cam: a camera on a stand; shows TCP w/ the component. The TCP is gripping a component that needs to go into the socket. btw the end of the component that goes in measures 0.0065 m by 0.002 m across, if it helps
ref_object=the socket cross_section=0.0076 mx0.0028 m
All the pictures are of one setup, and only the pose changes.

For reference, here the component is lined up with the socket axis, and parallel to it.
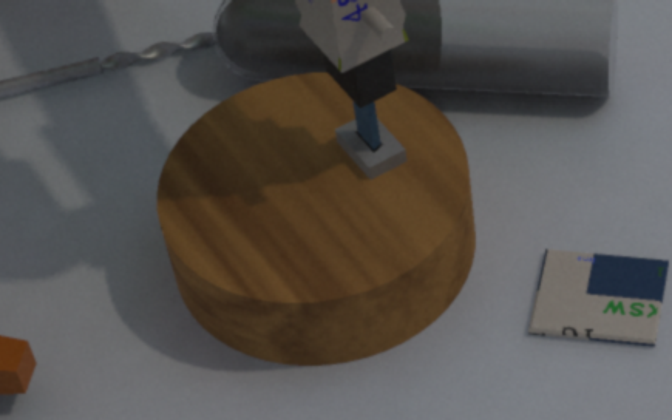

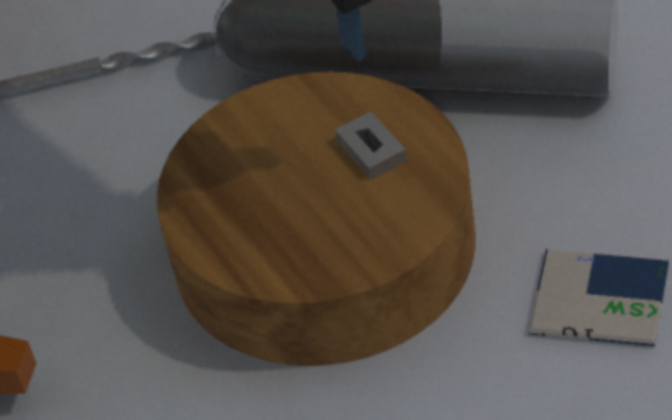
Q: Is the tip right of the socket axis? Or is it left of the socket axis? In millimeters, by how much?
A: 0 mm
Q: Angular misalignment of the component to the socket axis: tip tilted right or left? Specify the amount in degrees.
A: 0°
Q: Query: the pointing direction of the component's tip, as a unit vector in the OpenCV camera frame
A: [0.07, 0.58, 0.81]

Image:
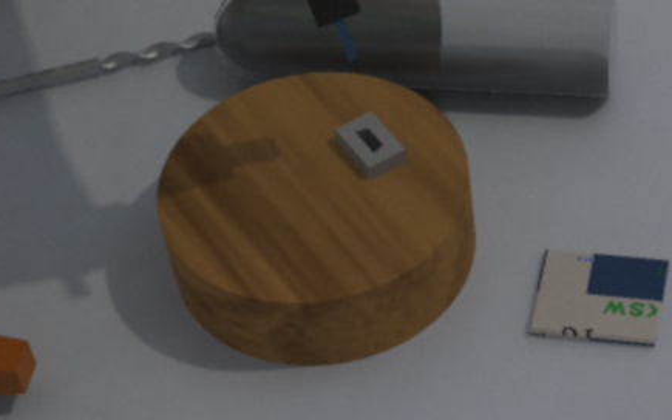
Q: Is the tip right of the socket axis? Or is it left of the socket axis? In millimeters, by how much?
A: left, 1 mm
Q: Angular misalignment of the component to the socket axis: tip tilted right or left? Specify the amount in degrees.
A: right, 7°
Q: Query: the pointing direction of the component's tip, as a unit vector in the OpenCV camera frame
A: [0.17, 0.45, 0.88]

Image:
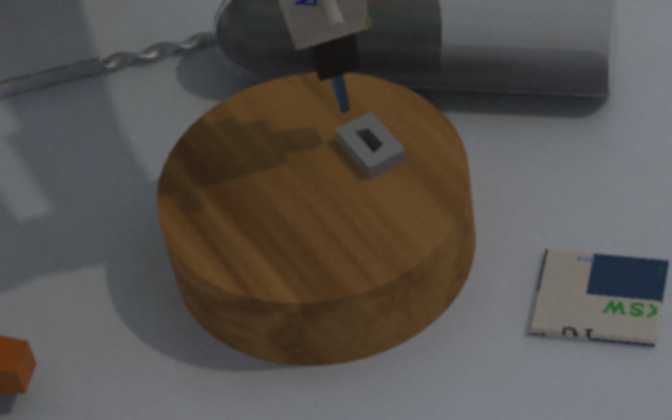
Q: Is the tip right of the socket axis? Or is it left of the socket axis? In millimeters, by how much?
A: left, 4 mm
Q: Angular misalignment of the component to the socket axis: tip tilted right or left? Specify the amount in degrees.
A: right, 2°
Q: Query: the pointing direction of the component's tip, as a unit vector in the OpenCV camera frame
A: [0.08, 0.47, 0.88]

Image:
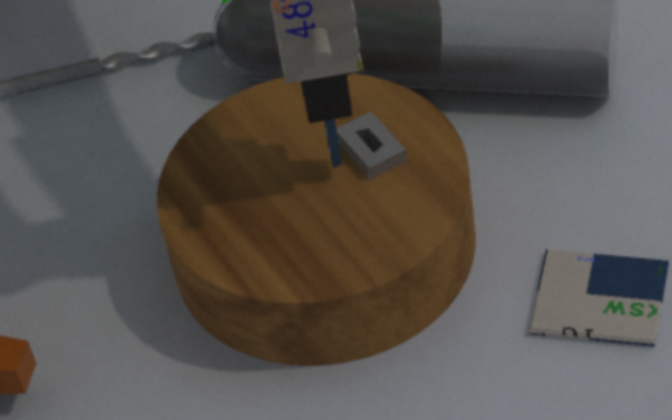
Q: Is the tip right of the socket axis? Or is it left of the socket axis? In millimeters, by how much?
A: left, 7 mm
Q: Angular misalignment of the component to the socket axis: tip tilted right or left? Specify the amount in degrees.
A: left, 1°
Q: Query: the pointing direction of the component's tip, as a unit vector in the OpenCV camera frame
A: [0.06, 0.60, 0.80]

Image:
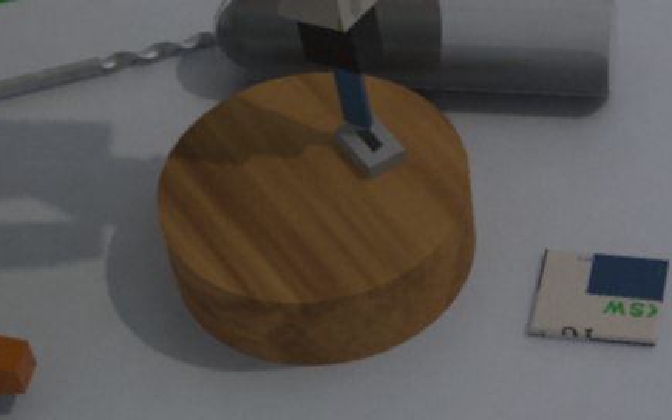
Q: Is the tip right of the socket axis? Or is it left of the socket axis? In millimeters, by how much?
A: left, 1 mm
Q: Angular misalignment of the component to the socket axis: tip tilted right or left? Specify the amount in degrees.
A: right, 3°
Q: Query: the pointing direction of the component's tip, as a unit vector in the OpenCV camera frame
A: [0.15, 0.70, 0.70]
